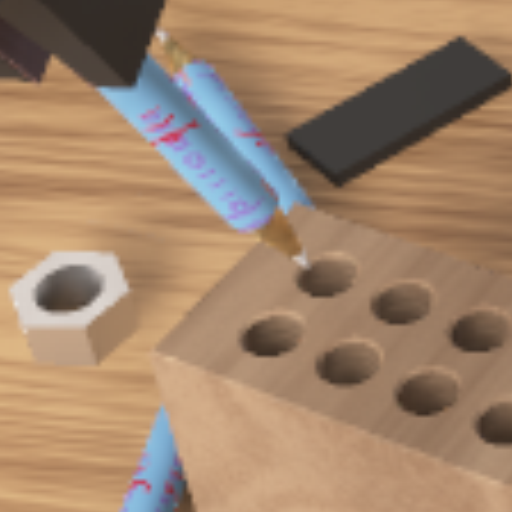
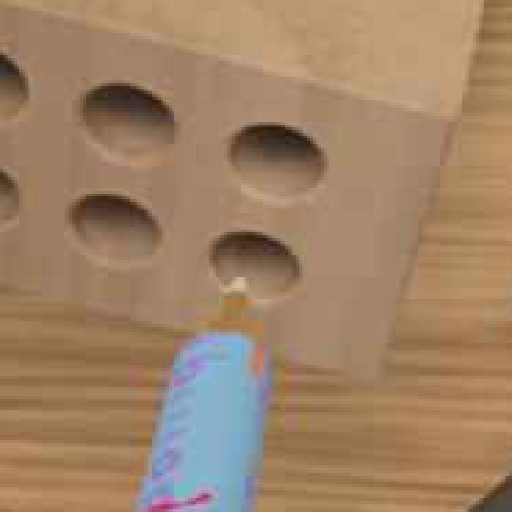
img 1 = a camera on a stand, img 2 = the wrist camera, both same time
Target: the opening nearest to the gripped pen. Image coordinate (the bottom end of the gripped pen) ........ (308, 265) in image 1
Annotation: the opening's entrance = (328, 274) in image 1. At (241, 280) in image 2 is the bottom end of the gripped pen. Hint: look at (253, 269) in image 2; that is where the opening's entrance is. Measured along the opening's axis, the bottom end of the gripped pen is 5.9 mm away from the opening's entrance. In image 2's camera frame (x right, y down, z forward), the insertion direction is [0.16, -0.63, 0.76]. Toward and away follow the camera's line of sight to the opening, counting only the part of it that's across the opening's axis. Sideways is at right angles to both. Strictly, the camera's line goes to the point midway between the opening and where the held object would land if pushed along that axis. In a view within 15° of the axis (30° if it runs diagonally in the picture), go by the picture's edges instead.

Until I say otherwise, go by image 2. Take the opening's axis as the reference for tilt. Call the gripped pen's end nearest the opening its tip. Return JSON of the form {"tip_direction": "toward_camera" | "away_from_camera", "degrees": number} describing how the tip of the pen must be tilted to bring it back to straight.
{"tip_direction": "toward_camera", "degrees": 21}

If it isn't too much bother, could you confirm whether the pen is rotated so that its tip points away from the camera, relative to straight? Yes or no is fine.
Yes

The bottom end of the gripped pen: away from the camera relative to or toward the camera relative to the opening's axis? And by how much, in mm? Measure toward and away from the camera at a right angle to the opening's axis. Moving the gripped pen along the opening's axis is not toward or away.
toward, 4.2 mm

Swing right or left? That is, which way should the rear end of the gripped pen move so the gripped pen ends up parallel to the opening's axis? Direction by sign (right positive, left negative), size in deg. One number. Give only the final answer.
-3

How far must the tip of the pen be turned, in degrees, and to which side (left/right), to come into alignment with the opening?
3 degrees, right
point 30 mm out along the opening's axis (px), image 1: (296, 136)
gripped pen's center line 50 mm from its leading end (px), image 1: (155, 104)
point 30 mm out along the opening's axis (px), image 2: (176, 501)
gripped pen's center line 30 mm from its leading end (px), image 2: (210, 437)
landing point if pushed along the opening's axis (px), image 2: (254, 239)
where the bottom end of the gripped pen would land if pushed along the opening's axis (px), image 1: (314, 291)

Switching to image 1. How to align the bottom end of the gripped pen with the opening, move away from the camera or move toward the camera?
away

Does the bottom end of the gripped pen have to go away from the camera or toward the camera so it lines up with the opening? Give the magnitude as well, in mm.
away, 3.3 mm
